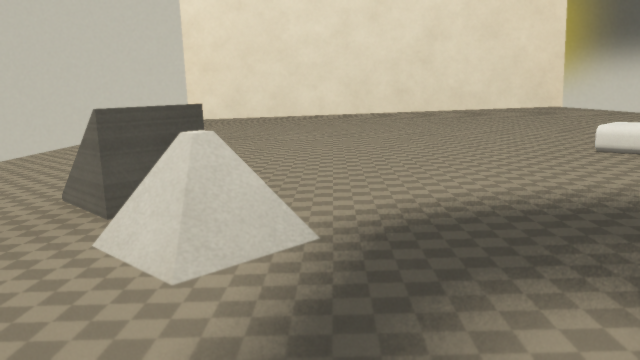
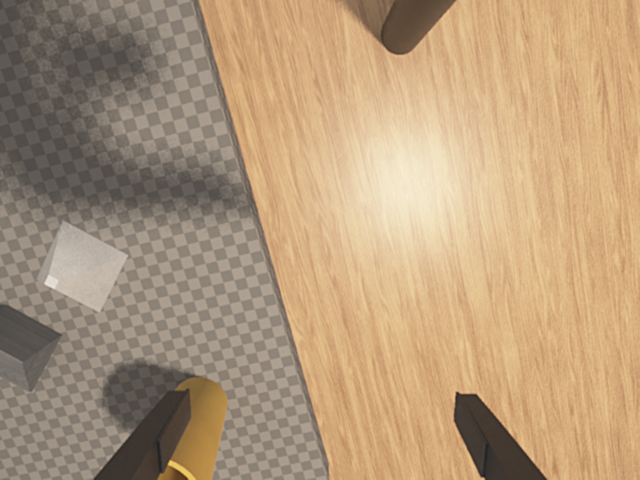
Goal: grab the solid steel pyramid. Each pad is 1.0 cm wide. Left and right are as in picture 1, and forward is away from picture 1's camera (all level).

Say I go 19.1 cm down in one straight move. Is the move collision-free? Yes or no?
Yes
